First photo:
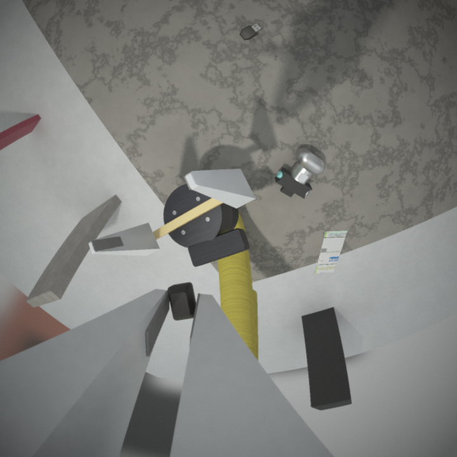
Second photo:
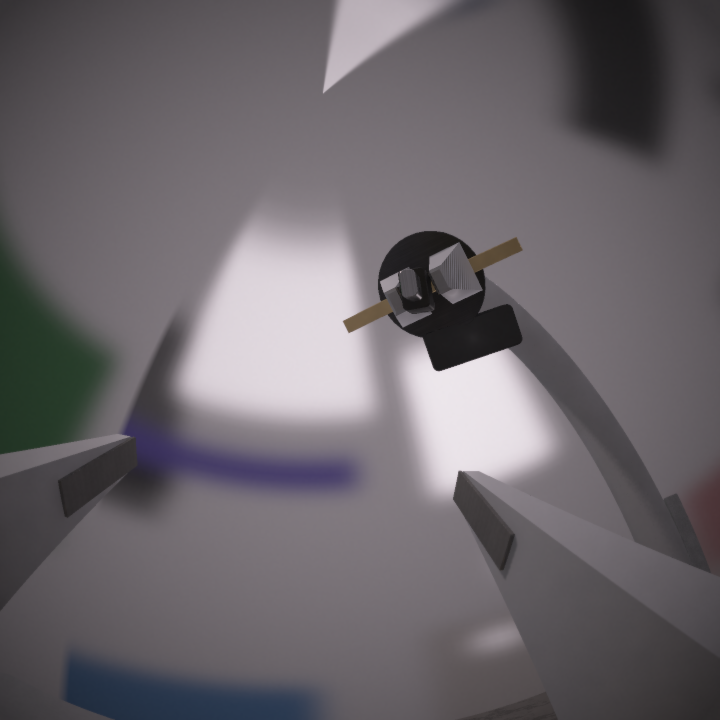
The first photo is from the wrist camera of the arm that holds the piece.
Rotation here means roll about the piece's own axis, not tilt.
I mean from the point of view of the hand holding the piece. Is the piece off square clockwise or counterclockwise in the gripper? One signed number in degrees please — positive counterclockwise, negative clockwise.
16

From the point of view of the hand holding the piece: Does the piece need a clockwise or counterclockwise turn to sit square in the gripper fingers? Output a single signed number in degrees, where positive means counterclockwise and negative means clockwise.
-16
